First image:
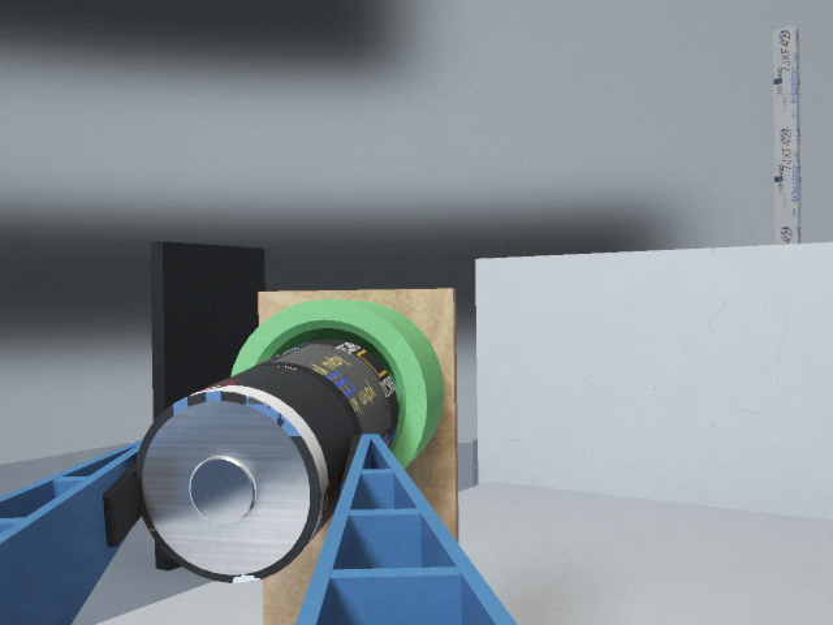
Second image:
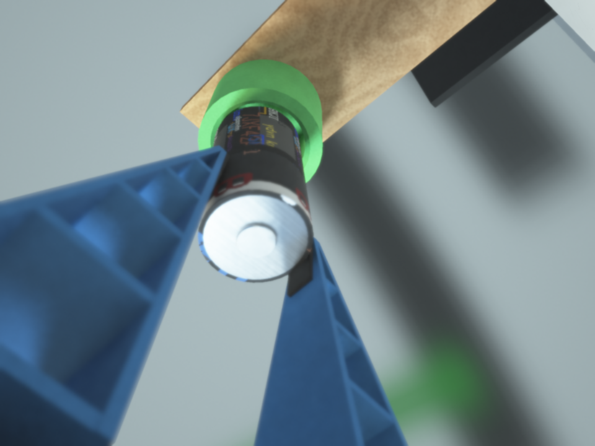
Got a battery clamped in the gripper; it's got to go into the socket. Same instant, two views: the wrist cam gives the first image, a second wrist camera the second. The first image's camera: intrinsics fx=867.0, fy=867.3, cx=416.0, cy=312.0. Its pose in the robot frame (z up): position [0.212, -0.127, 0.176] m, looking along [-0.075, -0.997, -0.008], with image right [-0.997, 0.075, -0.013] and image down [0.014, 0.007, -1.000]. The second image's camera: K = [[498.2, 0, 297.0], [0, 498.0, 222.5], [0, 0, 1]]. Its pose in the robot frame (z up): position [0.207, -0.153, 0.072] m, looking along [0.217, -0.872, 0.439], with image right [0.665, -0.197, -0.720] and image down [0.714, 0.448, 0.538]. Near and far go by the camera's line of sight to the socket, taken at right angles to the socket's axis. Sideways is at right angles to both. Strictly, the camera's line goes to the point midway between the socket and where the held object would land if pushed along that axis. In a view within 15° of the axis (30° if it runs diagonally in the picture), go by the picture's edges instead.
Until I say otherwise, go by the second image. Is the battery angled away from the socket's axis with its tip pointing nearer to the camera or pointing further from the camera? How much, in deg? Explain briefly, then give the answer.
If it were straight, the battery would be seen about 29° from end-on
It's seen about 26° from end-on
Its rear end leans 29 - 26 = 3° nearer to the camera, so its tip points further from the camera
So: 3° further
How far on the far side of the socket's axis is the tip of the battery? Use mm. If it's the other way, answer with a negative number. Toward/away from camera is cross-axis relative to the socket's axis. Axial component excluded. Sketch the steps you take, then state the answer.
The second image: tip at x=257, y=146, socket at x=260, y=147
The first image: tip at x=330, y=408, socket at x=325, y=402
Let g be the gap along the axis, d the offset away from the second image's camera, and s the offset to the right in the second image
s ≈ -1.2 mm
In the second image it looks -0.1 mm out along the axis: 0.49 g + 0.87 d + 0.01 s = -0.1
In the first image it looks 1.7 mm across the axis (down is positive): -0.98 d + 0.21 s = 1.7
Solving: g = 3.4 mm, d = -2.0 mm
So: -2.0
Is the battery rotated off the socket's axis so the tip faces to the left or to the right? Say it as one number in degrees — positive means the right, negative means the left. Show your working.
Tip at x=257, y=146
50 mm back along its center line: x=256, y=218
If it were straight, that would be at x=241, y=225
The difference has a component of 13.1 px to the right
At about 3.29 px/mm, that's 13.1 / 3.29 = 4.0 mm
Its rear end leans asin(4.0 / 50) = 5° that way, so its tip points to the left
So: -5
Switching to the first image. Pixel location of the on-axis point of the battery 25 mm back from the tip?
x=295, y=434
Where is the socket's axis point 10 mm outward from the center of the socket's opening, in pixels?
x=313, y=407
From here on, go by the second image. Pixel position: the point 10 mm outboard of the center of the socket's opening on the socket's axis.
x=257, y=160
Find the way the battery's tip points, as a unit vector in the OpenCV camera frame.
[-0.06, -0.57, 0.82]
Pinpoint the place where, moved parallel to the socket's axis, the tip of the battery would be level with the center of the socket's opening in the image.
x=258, y=142
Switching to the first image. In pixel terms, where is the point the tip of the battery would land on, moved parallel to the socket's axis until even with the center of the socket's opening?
x=334, y=406
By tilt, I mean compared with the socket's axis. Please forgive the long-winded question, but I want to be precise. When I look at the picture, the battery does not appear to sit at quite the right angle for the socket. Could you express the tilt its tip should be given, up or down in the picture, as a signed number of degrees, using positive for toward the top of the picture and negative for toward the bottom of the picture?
-5°
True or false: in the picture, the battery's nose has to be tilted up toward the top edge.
False
